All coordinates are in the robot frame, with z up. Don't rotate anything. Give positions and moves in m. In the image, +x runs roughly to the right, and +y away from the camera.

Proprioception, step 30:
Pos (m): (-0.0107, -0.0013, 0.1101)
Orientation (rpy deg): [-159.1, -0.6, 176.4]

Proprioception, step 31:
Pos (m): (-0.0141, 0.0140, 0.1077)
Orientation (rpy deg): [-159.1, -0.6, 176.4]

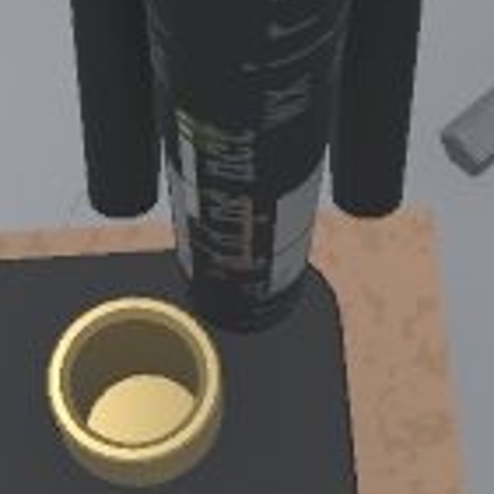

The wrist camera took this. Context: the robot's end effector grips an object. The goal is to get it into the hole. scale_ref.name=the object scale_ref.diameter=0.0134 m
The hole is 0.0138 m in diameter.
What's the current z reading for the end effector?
0.1077 m
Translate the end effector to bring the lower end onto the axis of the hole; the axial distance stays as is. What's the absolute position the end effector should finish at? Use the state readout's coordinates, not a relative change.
(-0.0263, 0.0043, 0.1077)
